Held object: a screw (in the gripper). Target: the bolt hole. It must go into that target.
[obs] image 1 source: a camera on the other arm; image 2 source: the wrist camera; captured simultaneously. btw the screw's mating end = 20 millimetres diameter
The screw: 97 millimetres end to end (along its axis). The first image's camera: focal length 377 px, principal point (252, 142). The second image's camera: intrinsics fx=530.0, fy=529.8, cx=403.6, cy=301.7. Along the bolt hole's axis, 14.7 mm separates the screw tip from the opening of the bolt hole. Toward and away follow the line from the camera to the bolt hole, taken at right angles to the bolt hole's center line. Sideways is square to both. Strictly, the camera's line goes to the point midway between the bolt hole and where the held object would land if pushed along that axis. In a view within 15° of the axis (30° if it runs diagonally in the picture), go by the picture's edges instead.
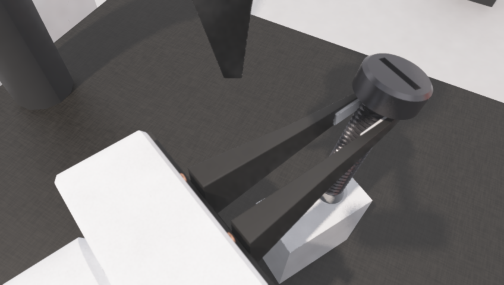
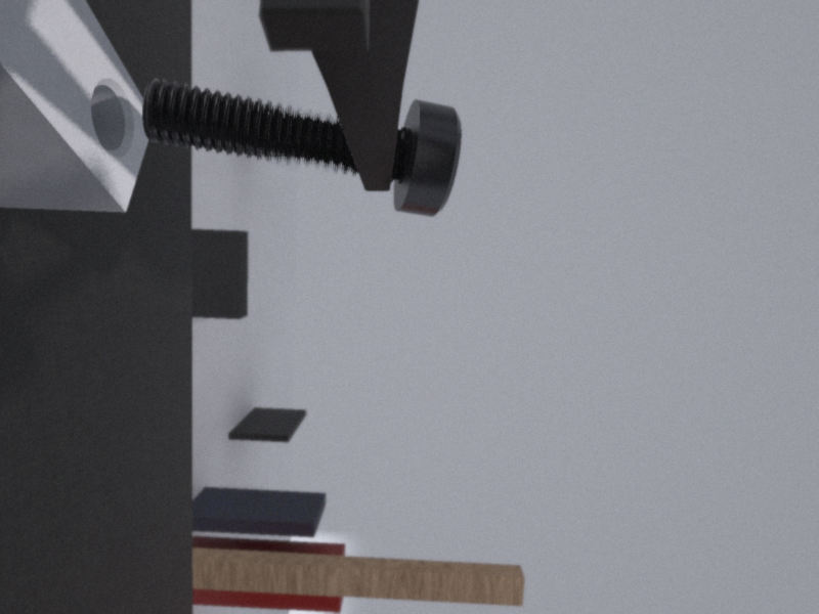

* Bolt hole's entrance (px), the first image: (330, 190)
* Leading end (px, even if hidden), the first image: (329, 184)
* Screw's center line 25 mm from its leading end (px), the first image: (343, 162)
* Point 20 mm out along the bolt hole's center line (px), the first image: (336, 176)
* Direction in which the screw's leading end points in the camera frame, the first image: [-0.22, 0.66, 0.72]
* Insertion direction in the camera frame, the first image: [-0.03, 0.57, 0.82]
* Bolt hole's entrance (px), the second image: (114, 118)
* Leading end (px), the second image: (151, 109)
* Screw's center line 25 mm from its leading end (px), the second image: (233, 125)
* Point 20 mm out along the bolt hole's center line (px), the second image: (174, 120)
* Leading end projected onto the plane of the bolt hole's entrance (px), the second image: (104, 108)
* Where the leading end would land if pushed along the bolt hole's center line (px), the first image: (325, 194)

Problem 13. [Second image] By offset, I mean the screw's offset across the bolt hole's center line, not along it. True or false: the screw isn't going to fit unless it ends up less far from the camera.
False

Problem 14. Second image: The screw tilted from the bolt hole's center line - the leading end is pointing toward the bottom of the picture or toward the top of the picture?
Up

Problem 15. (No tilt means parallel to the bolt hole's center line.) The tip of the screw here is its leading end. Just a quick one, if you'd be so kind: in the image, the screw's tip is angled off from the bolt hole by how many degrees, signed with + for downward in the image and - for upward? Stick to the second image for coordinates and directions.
-8.5°

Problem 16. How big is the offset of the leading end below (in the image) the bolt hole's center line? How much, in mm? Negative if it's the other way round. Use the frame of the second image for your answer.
-3

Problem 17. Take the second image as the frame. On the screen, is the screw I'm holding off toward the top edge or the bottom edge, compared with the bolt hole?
top

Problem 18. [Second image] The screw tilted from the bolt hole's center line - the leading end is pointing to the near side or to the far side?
Near side

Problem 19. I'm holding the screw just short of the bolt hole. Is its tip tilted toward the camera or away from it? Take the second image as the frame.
Toward the camera.

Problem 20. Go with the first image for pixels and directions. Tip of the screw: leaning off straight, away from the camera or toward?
Toward

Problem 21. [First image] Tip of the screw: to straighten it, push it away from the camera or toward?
Away

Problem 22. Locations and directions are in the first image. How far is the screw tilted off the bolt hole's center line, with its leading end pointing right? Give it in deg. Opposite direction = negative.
-6.2

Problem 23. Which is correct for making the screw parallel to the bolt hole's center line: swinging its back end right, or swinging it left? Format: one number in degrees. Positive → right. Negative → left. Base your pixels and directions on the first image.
-6.2
